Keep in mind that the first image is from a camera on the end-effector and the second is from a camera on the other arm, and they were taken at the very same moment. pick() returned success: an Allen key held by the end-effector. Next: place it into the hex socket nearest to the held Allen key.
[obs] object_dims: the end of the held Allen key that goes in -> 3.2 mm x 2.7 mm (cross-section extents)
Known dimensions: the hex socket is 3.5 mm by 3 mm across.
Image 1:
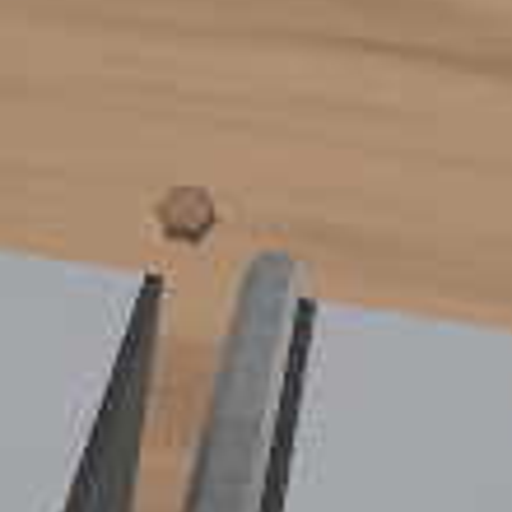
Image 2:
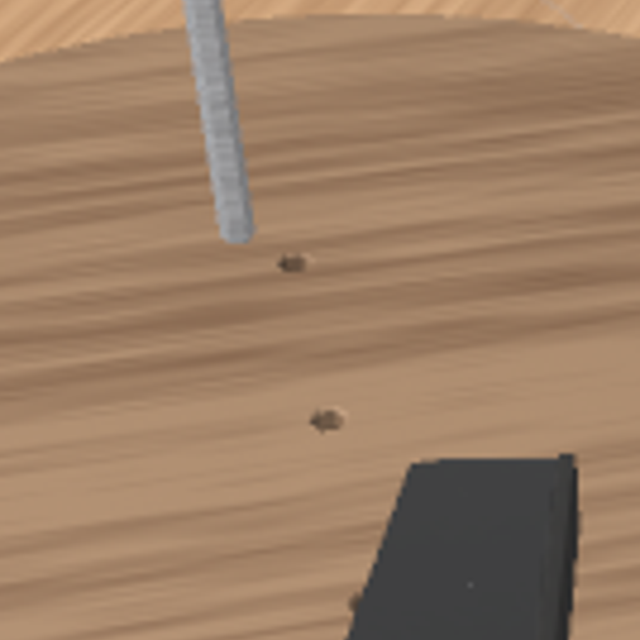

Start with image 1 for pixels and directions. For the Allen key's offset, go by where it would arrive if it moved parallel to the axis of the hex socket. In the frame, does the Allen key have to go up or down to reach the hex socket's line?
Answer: It has to go down in the frame.
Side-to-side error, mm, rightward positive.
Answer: 6.6 mm
